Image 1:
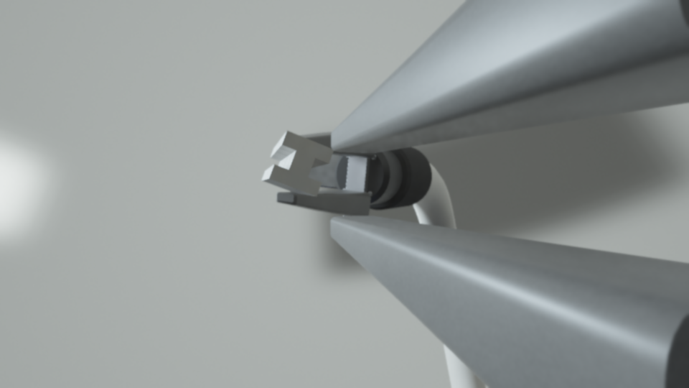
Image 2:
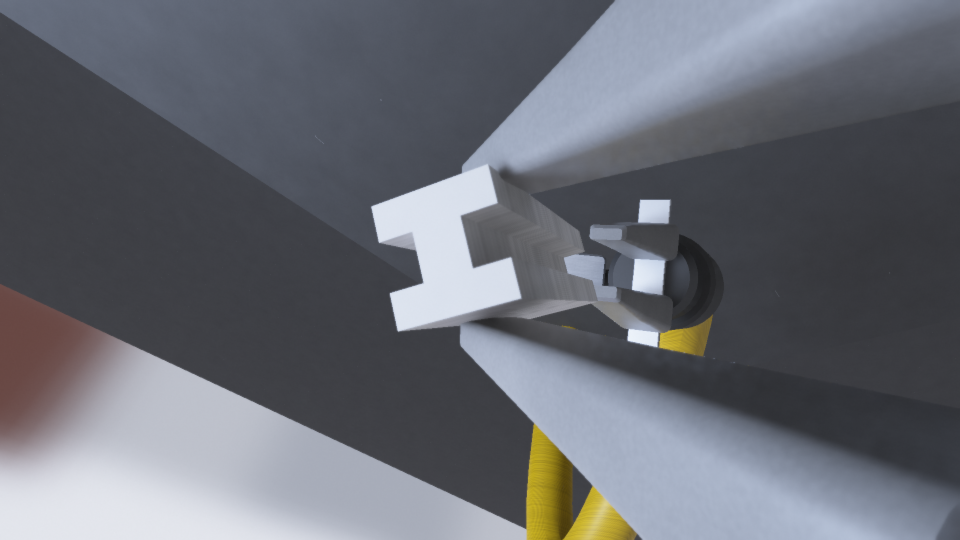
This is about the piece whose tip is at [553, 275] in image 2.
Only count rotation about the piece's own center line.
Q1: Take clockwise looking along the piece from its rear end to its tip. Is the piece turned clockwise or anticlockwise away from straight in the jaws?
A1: anticlockwise

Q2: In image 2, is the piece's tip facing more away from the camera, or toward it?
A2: away
